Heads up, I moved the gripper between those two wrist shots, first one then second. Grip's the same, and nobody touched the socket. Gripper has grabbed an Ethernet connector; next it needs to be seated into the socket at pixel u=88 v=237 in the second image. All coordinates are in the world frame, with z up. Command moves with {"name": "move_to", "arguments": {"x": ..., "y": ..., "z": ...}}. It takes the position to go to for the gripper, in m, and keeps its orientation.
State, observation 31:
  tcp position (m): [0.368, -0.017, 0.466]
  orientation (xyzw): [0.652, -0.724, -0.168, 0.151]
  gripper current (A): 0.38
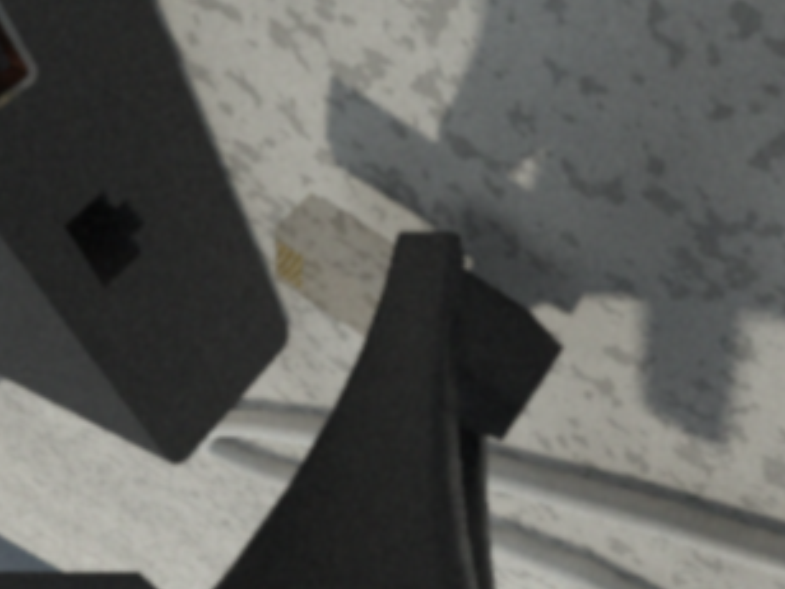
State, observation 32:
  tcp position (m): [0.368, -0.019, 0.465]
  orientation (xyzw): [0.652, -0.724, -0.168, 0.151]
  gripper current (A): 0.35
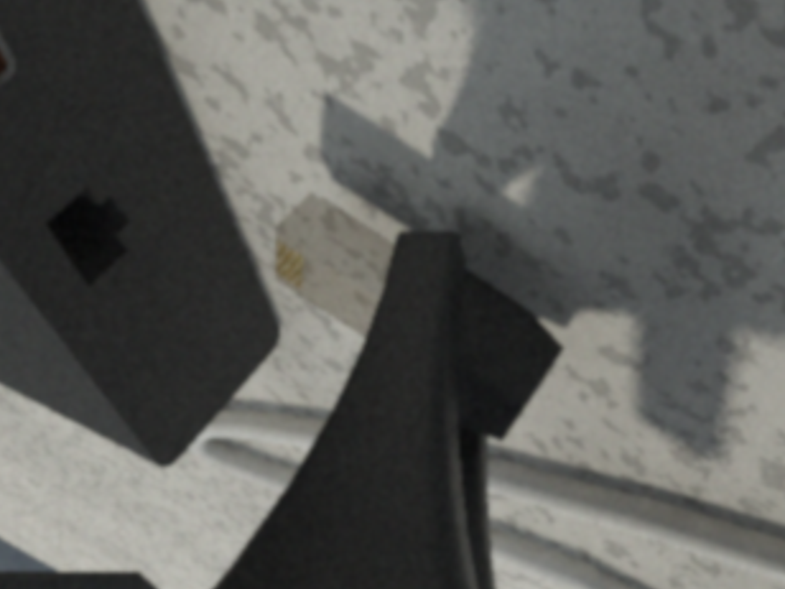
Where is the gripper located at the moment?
[0.368, -0.019, 0.465]
